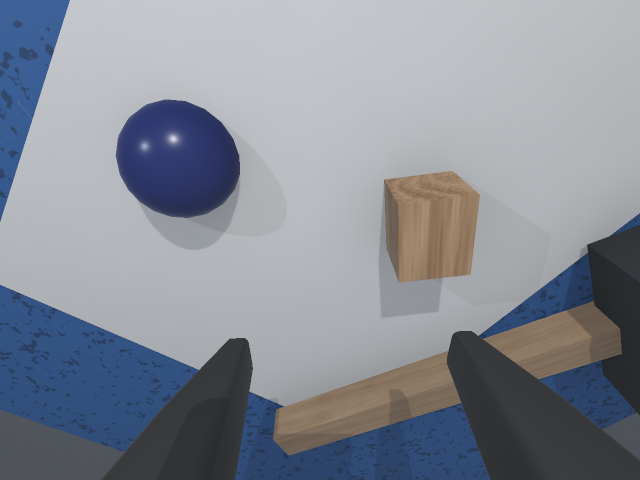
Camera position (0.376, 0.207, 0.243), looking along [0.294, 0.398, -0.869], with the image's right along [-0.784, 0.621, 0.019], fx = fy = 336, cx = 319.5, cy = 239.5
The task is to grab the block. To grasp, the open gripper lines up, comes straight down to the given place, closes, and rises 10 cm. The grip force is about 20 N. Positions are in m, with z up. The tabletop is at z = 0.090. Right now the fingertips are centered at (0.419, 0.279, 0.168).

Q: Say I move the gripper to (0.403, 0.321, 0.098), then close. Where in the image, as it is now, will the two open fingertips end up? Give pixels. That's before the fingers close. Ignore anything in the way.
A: (349, 279) and (466, 275)

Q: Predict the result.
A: The fingers miss it, and close on air.

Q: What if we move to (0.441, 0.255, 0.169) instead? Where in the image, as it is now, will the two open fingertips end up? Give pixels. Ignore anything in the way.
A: (141, 346) and (348, 339)

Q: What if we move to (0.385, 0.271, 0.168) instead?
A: (319, 284) and (545, 277)
